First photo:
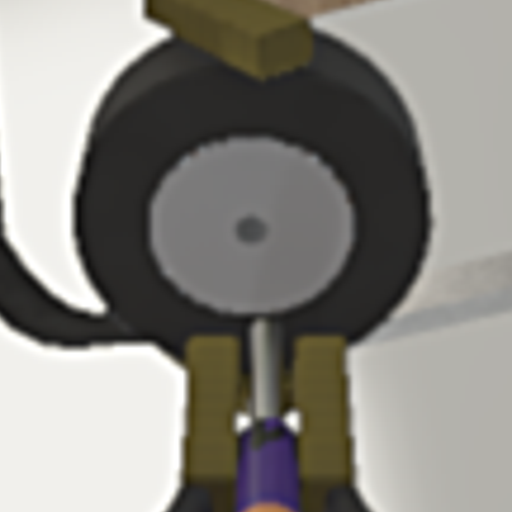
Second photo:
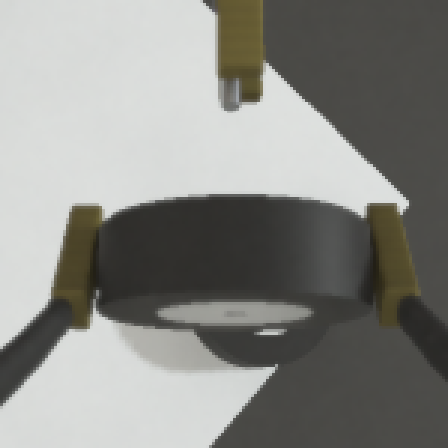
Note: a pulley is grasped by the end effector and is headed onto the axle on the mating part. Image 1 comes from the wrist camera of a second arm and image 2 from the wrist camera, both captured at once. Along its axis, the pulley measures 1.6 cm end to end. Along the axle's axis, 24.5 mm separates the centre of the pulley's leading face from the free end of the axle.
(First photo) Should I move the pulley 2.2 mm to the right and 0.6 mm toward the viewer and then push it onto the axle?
Yes. It's already straight, so go ahead.
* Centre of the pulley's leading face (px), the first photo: (251, 230)
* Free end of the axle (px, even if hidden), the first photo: (267, 329)
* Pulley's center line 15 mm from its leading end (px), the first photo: (252, 176)
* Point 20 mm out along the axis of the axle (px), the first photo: (267, 243)
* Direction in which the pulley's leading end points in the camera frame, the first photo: [0.00, 0.50, -0.87]
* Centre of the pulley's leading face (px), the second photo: (234, 229)
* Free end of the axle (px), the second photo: (230, 109)
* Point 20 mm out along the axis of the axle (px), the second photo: (231, 209)
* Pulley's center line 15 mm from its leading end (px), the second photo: (234, 310)
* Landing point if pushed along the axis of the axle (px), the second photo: (233, 105)
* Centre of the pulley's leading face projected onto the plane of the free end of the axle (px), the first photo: (249, 333)
